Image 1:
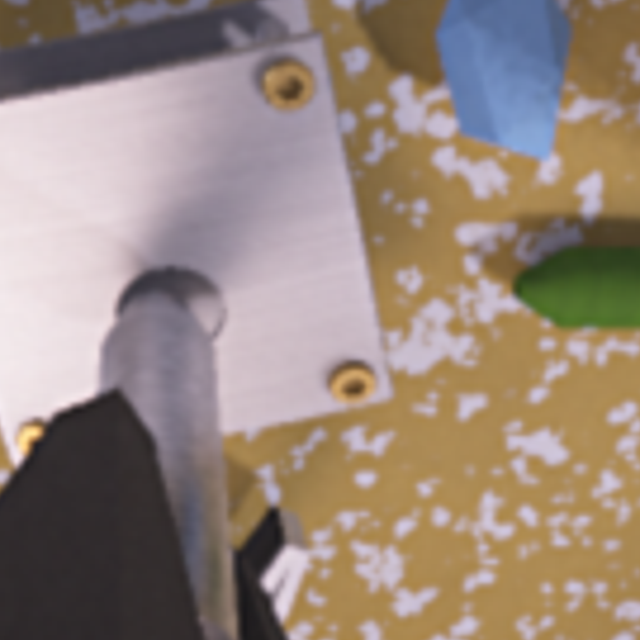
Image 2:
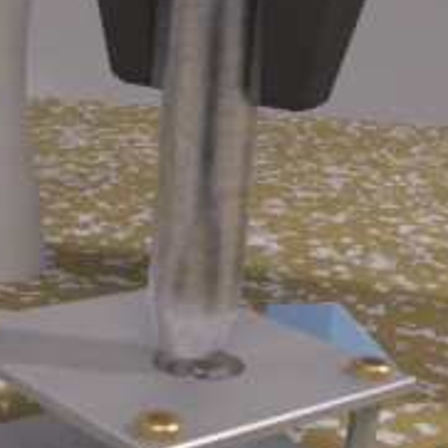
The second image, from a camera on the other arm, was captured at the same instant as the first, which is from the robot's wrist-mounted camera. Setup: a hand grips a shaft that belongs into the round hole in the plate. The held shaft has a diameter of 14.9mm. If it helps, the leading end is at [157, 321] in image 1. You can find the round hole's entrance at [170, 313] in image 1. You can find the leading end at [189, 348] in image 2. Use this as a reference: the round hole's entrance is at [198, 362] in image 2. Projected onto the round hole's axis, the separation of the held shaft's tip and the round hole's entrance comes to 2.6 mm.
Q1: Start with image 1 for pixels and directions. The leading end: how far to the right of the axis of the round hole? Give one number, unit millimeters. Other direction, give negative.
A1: -2
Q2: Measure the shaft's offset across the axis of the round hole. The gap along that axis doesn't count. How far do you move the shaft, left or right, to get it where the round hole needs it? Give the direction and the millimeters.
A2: 2 mm right
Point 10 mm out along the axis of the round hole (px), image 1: [171, 350]
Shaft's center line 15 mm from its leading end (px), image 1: [157, 381]
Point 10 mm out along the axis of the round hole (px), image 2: [203, 304]
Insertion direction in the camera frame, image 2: [-0.08, 0.93, 0.36]
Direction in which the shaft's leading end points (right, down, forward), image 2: [-0.08, 0.93, 0.36]
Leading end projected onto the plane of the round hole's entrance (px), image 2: [188, 363]
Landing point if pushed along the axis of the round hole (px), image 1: [157, 312]
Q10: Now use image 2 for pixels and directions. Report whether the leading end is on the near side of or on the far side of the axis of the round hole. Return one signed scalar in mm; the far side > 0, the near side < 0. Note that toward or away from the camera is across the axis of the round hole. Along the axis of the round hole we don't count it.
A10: -1
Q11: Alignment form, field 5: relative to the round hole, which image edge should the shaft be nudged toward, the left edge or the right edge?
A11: Right edge
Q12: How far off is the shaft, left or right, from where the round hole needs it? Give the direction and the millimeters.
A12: 2 mm left
